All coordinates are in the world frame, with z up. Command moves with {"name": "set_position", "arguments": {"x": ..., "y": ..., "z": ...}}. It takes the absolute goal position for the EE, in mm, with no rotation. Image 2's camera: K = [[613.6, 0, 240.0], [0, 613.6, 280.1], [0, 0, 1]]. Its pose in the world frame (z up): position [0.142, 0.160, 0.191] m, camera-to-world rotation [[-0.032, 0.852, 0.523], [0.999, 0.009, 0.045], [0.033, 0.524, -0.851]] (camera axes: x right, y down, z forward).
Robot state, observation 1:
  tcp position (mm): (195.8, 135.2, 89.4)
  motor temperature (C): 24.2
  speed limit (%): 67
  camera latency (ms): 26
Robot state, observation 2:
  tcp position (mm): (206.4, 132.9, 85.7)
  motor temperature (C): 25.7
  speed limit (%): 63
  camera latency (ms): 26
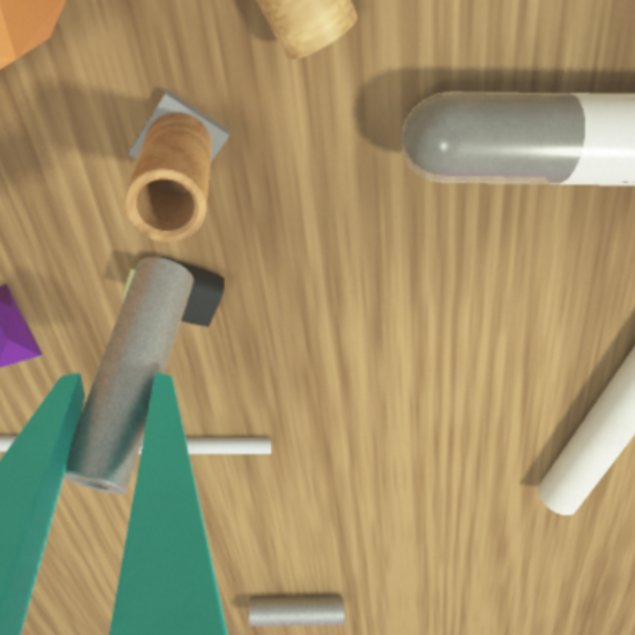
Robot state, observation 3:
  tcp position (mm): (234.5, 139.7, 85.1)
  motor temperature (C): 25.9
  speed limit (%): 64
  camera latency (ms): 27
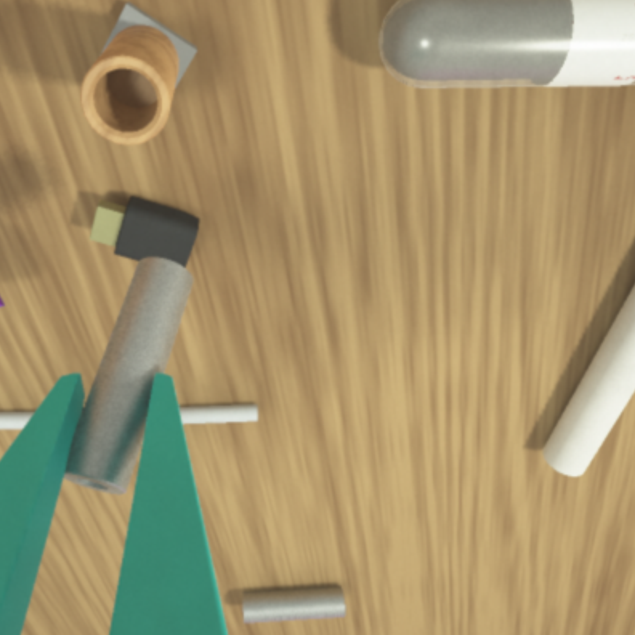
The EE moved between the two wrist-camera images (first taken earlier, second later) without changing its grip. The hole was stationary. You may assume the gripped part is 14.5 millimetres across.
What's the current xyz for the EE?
(234.5, 139.7, 85.1)
